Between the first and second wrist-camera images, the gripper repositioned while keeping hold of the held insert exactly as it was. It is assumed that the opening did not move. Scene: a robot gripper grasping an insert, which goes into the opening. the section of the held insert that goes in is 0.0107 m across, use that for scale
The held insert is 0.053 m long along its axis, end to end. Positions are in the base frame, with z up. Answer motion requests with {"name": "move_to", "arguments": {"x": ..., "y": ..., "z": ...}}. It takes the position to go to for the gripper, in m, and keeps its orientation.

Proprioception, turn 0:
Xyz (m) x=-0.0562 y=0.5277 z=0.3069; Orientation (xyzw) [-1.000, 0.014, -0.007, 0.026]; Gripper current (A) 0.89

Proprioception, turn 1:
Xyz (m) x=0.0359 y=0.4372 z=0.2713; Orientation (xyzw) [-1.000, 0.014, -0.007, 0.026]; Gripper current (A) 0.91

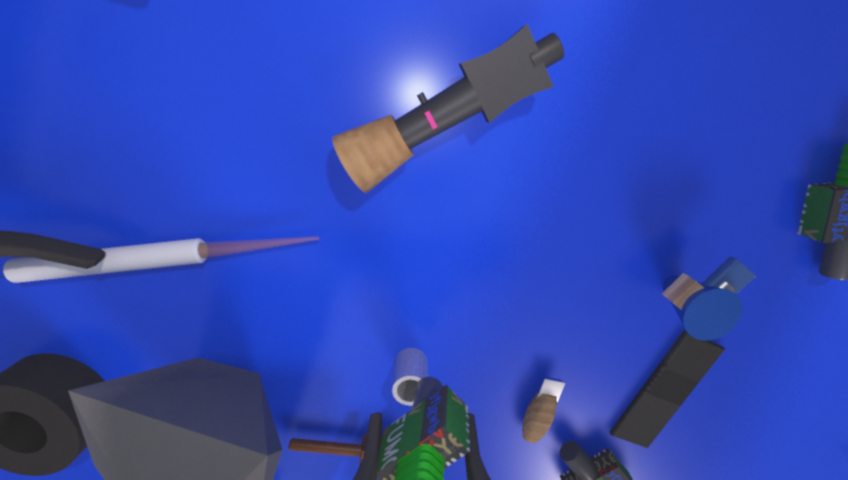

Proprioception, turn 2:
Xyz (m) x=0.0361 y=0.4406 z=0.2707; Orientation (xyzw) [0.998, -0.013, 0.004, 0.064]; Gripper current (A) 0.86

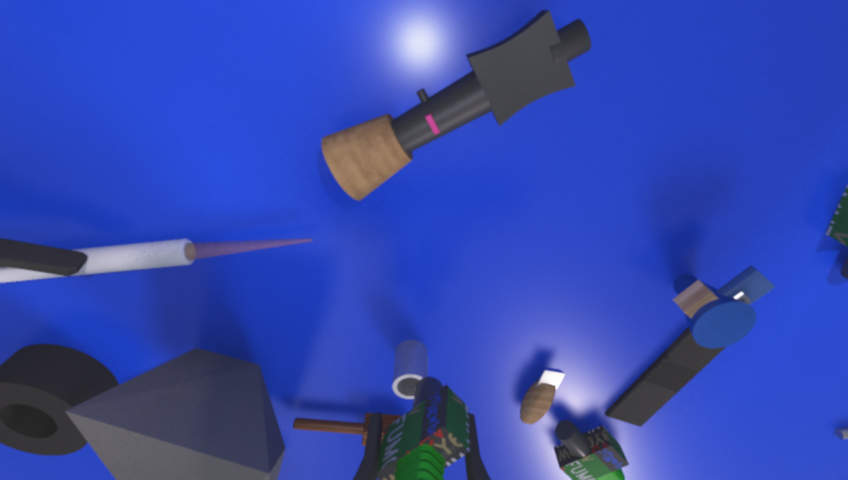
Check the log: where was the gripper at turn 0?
x=-0.0562 y=0.5277 z=0.3069
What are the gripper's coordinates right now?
x=0.0361 y=0.4406 z=0.2707
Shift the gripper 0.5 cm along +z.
{"name": "move_to", "arguments": {"x": 0.0361, "y": 0.4406, "z": 0.2757}}
